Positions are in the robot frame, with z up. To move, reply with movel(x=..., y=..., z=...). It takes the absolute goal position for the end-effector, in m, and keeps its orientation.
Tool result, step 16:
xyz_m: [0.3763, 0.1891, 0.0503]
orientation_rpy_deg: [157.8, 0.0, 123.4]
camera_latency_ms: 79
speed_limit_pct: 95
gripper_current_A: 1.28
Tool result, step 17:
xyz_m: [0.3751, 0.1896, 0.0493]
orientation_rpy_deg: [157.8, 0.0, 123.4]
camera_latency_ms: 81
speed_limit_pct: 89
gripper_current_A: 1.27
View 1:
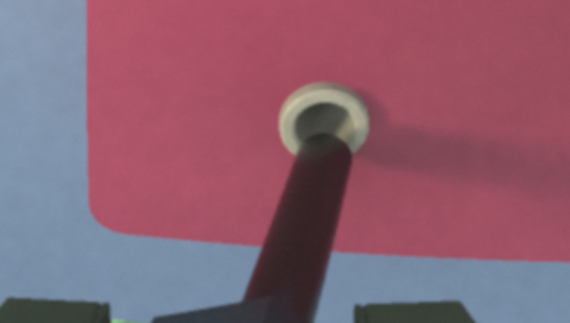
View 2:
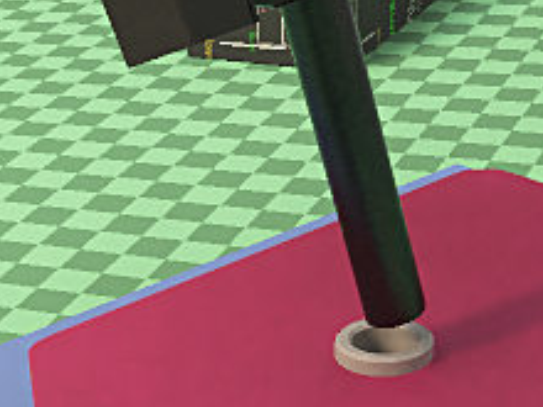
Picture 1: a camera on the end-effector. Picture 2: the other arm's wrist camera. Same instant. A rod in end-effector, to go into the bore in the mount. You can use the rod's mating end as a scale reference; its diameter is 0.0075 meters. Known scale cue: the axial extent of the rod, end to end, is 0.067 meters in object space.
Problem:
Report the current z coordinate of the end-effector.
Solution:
0.0493 m

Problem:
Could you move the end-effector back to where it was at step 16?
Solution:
movel(x=0.3763, y=0.1891, z=0.0503)

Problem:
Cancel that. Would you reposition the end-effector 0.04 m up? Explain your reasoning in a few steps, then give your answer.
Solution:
Now at [0.3751, 0.1896, 0.0493]
Move by [0.0000, 0.0000, 0.0400]
x: 0.3751 + 0.0000 = 0.3751
y: 0.1896 + 0.0000 = 0.1896
z: 0.0493 + 0.0400 = 0.0893
Answer: movel(x=0.3751, y=0.1896, z=0.0893)

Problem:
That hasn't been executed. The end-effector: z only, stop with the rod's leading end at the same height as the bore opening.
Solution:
movel(x=0.3751, y=0.1896, z=0.0452)
